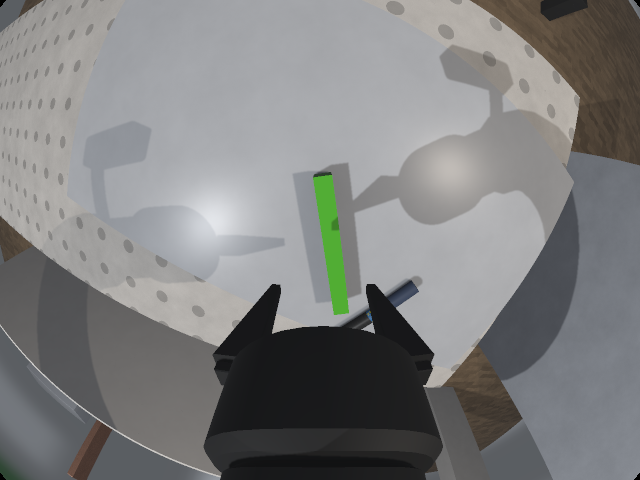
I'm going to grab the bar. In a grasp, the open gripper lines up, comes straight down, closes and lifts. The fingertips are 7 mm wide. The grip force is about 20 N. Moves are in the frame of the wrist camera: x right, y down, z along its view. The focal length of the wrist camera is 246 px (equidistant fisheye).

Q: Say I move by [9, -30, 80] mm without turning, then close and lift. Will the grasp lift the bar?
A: Yes.

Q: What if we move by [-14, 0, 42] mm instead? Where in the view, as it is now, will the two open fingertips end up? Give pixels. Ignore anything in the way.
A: [272, 278] and [339, 278]

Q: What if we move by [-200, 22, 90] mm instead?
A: [141, 282] and [175, 286]
